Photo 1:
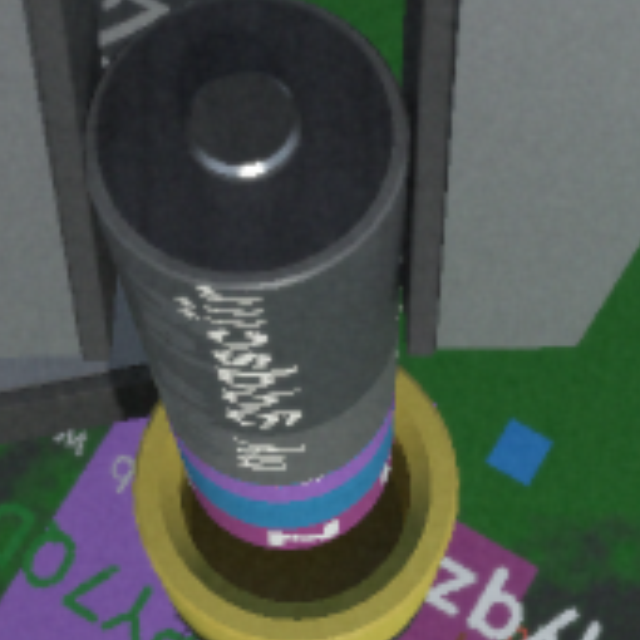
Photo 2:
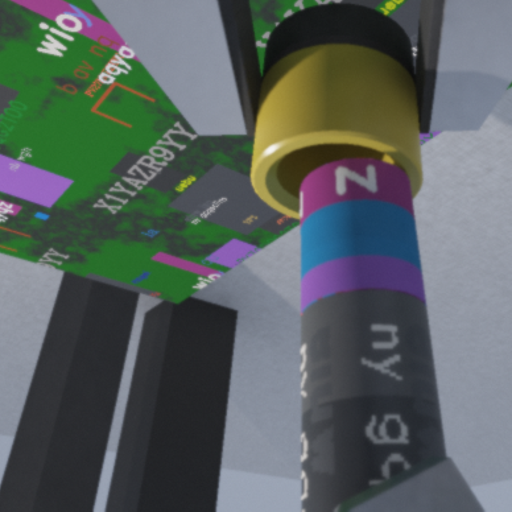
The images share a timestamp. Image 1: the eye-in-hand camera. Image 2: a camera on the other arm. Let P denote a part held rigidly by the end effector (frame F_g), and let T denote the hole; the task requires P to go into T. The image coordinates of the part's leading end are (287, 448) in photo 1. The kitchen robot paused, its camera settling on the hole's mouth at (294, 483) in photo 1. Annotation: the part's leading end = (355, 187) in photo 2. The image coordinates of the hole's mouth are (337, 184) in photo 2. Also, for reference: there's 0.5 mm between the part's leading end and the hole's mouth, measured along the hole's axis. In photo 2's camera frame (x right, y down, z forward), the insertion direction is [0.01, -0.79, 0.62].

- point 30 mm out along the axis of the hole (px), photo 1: (289, 366)
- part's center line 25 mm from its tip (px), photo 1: (270, 326)
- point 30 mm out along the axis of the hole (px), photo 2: (333, 436)
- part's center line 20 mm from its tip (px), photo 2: (365, 341)
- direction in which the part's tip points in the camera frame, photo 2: [-0.05, -0.78, 0.63]
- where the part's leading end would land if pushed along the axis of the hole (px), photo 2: (355, 184)
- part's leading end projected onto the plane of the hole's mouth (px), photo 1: (288, 449)

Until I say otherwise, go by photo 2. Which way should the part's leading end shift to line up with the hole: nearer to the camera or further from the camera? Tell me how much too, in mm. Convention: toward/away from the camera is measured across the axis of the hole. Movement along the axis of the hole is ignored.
0.1 mm further

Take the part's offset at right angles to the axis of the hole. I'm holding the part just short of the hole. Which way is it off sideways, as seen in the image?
Right.

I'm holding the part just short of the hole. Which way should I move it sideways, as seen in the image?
Left.

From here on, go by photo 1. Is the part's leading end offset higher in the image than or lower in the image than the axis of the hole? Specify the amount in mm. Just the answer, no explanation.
2.3 mm higher

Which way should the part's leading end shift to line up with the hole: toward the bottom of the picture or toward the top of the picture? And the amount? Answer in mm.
2.3 mm down
